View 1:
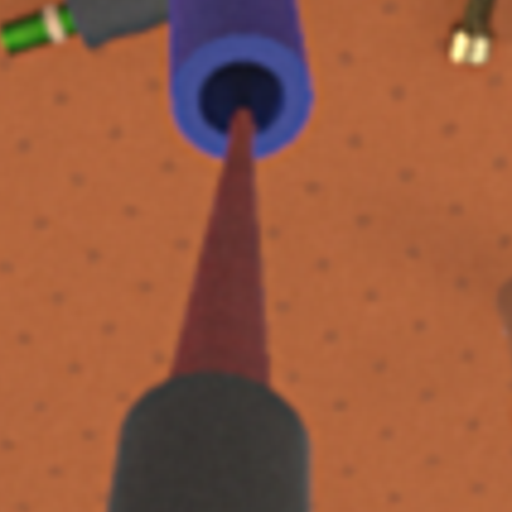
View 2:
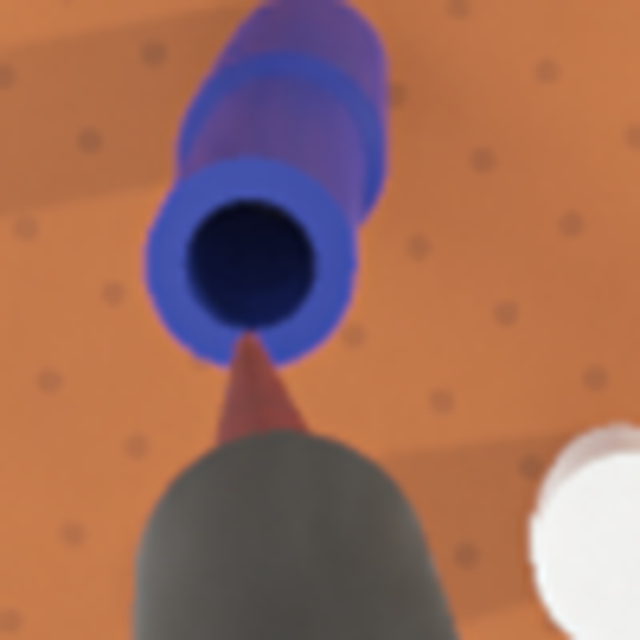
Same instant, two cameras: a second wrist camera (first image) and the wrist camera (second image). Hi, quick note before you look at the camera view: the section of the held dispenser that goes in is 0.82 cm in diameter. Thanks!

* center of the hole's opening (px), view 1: (241, 99)
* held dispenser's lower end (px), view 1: (242, 118)
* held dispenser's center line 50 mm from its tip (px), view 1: (212, 460)
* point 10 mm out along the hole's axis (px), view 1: (246, 147)
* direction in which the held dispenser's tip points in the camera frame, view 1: [0.12, -0.51, 0.85]
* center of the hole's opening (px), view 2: (250, 264)
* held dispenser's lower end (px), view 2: (248, 346)
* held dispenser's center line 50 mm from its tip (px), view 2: (283, 586)
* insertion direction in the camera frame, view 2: [0.04, 0.01, 1.00]
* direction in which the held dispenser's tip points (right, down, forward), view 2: [-0.04, 0.01, 1.00]
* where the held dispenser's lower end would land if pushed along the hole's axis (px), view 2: (256, 314)
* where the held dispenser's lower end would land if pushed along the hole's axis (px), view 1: (238, 69)
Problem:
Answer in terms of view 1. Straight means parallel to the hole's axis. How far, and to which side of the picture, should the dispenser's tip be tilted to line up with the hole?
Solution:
5° to the left
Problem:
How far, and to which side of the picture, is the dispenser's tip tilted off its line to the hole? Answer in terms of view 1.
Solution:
5° to the right
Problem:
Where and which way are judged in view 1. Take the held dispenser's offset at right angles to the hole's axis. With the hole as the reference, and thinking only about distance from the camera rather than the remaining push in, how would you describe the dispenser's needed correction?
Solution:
Further from the camera
